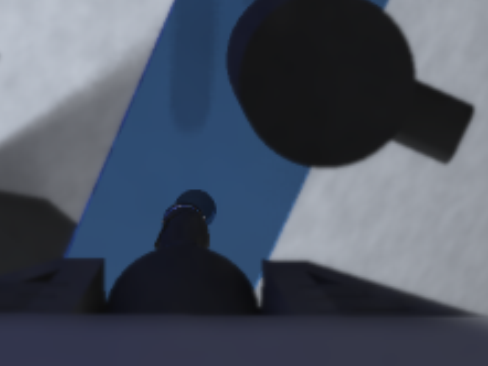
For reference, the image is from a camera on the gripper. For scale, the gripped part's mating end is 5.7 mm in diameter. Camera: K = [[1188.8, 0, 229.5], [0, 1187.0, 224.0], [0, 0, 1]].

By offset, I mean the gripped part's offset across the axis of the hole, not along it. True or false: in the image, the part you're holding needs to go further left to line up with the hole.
False
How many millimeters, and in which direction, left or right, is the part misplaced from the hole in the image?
1.5 mm, left
